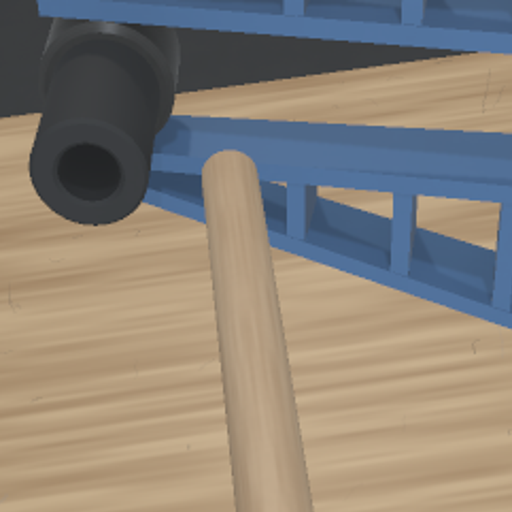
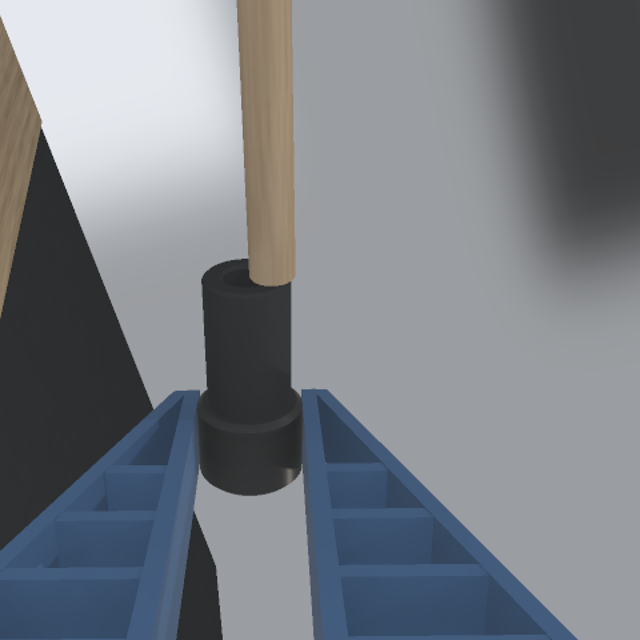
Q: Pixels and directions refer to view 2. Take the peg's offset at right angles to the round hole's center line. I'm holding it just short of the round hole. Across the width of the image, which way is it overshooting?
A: To the right.

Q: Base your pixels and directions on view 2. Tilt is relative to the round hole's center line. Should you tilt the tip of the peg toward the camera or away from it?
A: toward

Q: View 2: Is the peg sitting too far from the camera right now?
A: No
